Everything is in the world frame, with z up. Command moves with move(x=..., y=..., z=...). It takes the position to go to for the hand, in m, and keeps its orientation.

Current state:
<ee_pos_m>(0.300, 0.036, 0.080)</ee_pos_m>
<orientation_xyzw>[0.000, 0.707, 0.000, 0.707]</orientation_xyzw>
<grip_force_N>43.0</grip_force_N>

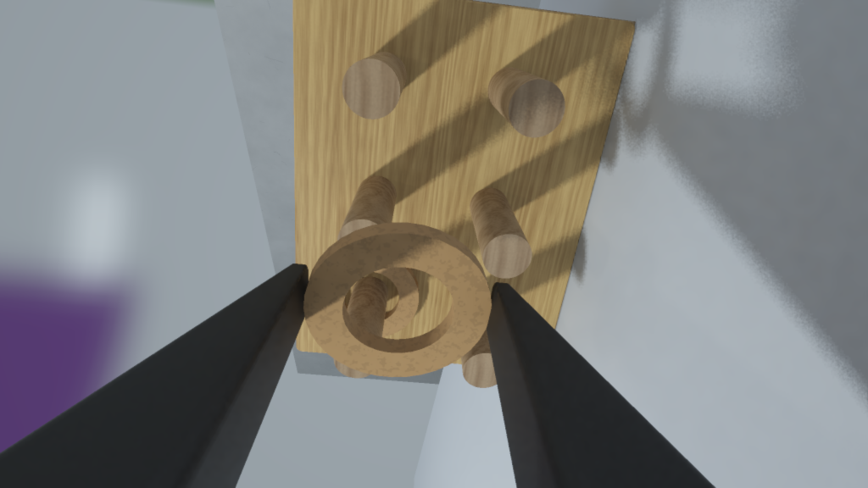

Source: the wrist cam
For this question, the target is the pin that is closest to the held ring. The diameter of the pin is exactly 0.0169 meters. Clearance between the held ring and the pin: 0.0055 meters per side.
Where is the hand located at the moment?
(0.300, 0.036, 0.080)
